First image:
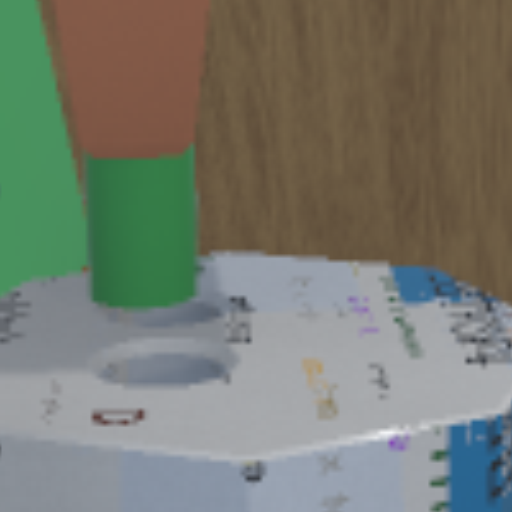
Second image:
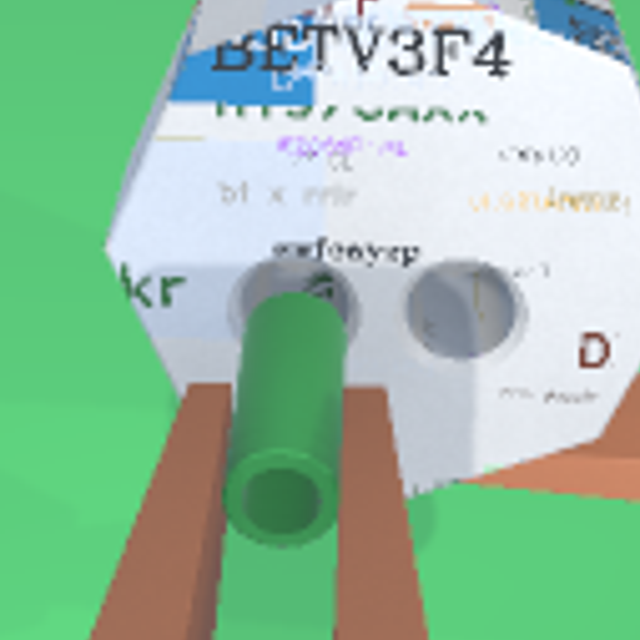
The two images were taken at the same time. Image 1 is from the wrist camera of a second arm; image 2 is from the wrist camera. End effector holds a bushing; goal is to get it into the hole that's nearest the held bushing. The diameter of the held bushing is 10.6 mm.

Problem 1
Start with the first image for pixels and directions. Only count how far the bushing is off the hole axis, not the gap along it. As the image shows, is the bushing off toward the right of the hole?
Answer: No
